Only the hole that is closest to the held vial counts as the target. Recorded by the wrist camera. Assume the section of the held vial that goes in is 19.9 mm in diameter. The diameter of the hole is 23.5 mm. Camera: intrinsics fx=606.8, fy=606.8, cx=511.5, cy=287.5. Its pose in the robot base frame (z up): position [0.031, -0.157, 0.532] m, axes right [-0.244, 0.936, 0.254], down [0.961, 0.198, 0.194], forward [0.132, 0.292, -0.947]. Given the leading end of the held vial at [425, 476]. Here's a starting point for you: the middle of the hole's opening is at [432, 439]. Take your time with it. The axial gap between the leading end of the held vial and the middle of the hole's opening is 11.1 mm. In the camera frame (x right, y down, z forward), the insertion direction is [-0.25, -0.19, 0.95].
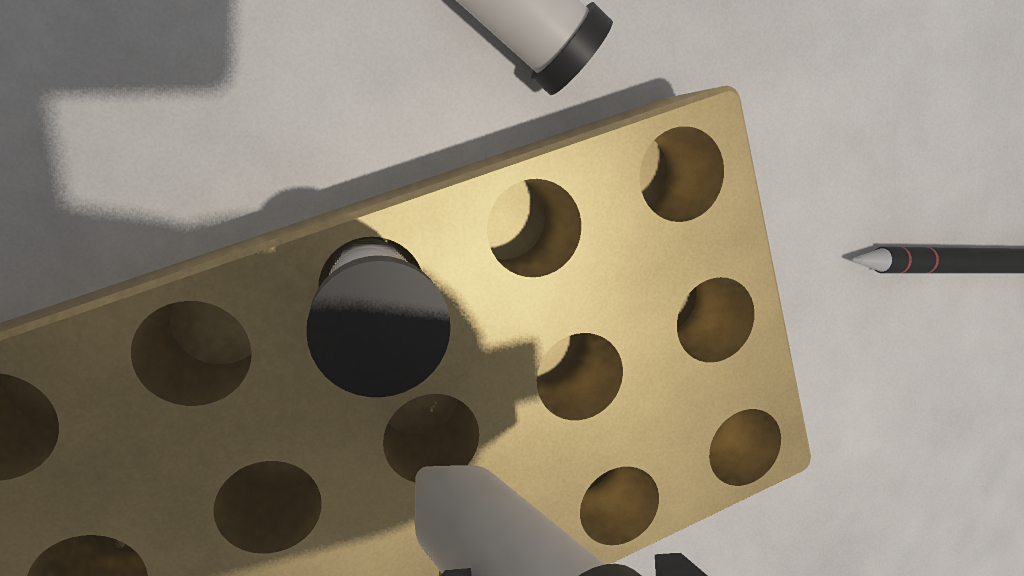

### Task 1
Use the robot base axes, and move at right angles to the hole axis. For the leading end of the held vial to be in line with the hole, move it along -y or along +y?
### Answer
+y
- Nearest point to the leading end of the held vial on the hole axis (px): [438, 460]
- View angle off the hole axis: 26 deg
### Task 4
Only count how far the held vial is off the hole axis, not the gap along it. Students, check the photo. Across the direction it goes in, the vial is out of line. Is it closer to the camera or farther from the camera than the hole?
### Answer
Farther
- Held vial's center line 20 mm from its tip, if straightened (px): [437, 527]
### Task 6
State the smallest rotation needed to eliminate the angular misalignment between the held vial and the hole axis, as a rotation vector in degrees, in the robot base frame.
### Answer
[16, 6, 0]
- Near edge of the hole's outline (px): [420, 396]
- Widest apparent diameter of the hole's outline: 98 px
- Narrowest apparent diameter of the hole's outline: 87 px
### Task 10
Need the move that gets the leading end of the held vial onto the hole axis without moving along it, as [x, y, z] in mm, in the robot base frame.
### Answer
[-4.3, 2.0, 0.0]
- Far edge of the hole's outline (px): [443, 481]
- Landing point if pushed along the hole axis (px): [420, 454]
